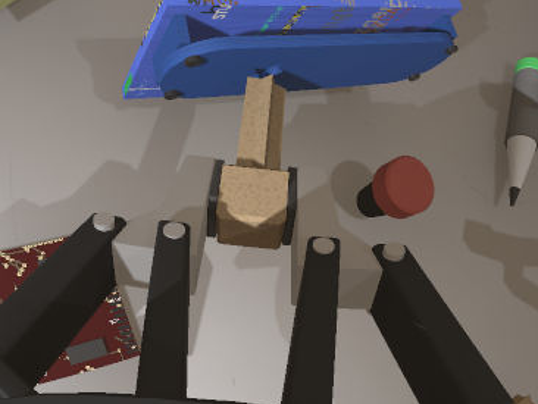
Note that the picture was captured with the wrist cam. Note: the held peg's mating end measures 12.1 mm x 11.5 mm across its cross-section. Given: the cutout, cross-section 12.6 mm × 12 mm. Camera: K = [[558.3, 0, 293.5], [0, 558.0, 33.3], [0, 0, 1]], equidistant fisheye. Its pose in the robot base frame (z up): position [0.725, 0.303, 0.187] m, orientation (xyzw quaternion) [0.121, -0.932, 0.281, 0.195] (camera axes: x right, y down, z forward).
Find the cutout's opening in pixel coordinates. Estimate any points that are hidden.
(266, 73)

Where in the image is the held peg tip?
(264, 85)

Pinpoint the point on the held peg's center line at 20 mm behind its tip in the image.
(258, 140)

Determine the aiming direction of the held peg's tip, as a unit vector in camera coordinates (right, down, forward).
[0.04, -0.68, 0.73]

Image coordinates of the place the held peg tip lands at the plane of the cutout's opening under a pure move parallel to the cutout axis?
(261, 73)

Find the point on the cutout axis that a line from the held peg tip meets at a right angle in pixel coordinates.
(269, 85)

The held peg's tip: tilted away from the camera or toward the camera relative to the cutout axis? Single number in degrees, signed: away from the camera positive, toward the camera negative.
24

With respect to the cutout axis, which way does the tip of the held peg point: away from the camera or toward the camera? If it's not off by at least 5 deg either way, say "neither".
away

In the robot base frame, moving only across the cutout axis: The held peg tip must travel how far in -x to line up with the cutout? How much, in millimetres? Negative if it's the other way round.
1

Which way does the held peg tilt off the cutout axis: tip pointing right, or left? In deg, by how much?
15 deg right

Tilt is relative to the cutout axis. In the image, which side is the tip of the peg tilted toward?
Right

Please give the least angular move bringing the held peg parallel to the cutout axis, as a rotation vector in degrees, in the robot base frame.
[-12, -5, 25]

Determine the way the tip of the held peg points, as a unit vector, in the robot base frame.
[-0.03, -0.98, -0.22]

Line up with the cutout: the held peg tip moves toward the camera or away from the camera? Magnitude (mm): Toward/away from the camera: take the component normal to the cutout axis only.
1 mm away

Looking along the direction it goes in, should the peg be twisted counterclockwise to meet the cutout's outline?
No.

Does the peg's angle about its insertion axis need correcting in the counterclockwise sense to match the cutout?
No.

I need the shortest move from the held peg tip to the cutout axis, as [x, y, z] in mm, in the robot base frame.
[-1.5, -0.6, 0.0]
